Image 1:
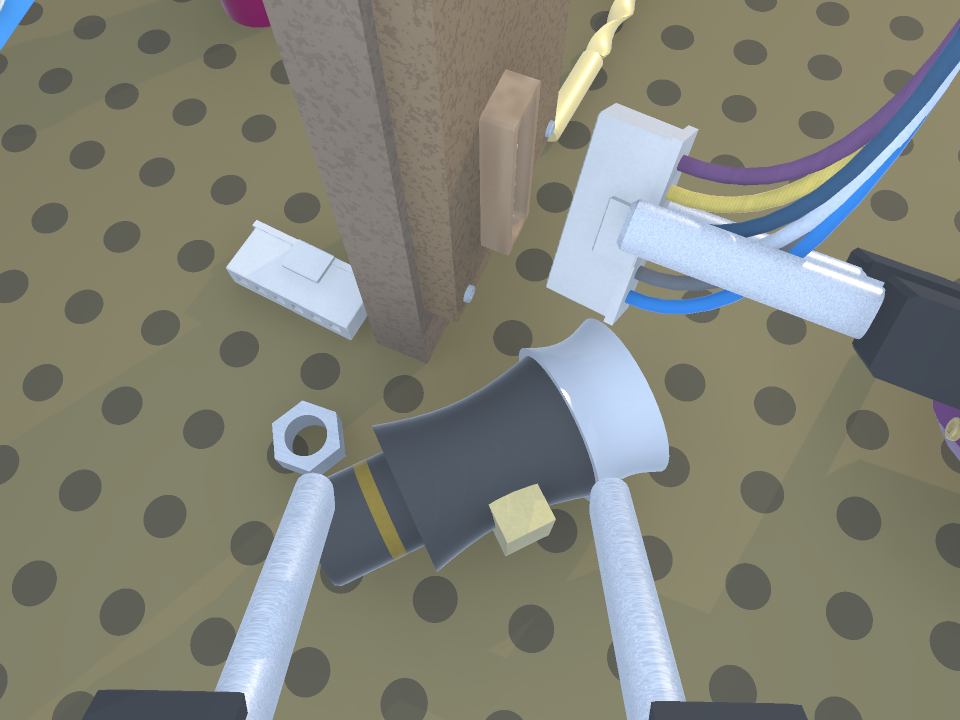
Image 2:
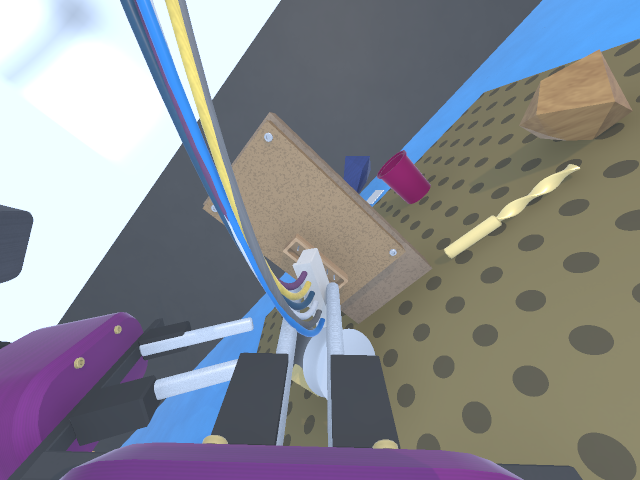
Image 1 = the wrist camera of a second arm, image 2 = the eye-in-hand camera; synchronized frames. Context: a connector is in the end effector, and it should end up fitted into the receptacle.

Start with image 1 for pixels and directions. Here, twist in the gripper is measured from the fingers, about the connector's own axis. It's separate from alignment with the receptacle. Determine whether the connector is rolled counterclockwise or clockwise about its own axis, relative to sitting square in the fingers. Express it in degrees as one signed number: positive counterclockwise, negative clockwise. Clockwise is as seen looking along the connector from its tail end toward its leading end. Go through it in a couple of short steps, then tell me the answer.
Across its leading end, its midline runs from [553, 280] to [607, 106]
Square in the fingers, that would run from [542, 287] to [617, 104]
So it's rolled about 18° counterclockwise
Final answer: 18

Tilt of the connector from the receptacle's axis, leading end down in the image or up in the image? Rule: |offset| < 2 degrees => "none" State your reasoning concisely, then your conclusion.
Leading end at [578, 200]
10 mm back along its center line: [622, 220]
If it were straight, that would be at [625, 216]
The difference has a component of 4.1 px down in the image
At about 5.2 px/mm, that's 4.1 / 5.2 = 0.8 mm
Its tail end leans asin(0.8 / 10) = 5° that way, so its leading end points up in the image
Final answer: up

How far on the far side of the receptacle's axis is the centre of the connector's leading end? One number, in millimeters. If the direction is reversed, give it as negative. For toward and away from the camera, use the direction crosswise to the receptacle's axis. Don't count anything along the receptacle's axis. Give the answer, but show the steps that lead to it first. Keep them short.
Image 1: leading end at [578, 200], receptacle at [522, 178]
Image 2: leading end at [320, 278], receptacle at [316, 266]
Let g be the gap along the axis, d the offset away from image 1's camera, and s the offset downward in image 1
s ≈ 0.5 mm
In image 1 it looks 12.0 mm out along the axis: 0.98 g + 0.19 d = 12.0
In image 2 it looks 2.9 mm across the axis (right is positive): 1.0 d - 0.06 s = 2.9
Solving: g = 11.7 mm, d = 2.9 mm
Final answer: 2.9

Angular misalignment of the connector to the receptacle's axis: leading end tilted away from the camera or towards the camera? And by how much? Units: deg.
9 degrees away

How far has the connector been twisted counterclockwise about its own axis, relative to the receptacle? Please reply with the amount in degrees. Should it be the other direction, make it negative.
-31
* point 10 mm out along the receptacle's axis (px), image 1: [569, 194]
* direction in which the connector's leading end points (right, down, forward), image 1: [-0.84, -0.46, 0.30]
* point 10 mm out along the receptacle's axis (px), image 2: [315, 275]
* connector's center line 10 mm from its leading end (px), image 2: [316, 289]
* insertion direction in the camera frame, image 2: [0.04, -0.43, 0.90]
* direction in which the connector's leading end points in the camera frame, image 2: [0.21, -0.47, 0.86]
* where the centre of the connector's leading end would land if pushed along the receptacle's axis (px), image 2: [321, 267]
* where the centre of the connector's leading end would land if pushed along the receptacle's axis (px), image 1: [524, 181]
